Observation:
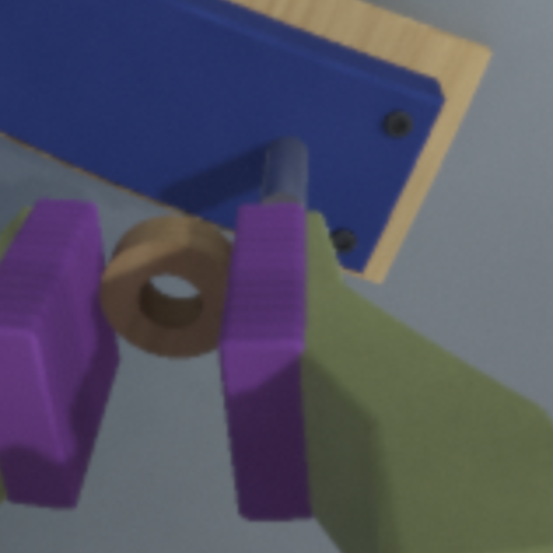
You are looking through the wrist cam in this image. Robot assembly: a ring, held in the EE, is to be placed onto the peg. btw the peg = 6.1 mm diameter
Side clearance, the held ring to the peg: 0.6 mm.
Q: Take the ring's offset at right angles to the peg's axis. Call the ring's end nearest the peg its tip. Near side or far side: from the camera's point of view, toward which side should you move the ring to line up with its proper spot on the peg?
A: Near side

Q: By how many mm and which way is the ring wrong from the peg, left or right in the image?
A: 11 mm left

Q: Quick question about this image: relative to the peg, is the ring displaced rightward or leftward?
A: It's displaced leftward.

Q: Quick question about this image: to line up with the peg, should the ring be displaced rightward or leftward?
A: It should be displaced rightward.
